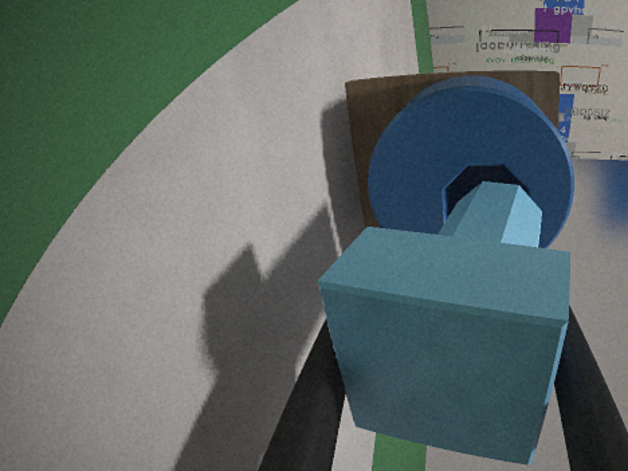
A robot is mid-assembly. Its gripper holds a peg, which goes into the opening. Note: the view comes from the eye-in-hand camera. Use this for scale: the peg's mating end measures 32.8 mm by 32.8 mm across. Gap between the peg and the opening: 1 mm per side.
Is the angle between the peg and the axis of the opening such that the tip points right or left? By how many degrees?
Right, 12 degrees
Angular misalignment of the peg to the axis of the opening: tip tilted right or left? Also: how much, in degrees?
Right, 12 degrees
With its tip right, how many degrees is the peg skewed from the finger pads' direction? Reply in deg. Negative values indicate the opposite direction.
15
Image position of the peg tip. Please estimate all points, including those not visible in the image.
x=499, y=221
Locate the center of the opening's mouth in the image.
x=486, y=206
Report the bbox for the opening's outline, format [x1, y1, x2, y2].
[443, 166, 528, 242]
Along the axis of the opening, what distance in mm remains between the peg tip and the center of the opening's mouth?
13 mm
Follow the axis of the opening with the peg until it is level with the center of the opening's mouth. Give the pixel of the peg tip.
x=497, y=208
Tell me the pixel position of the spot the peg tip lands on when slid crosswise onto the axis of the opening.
x=487, y=219
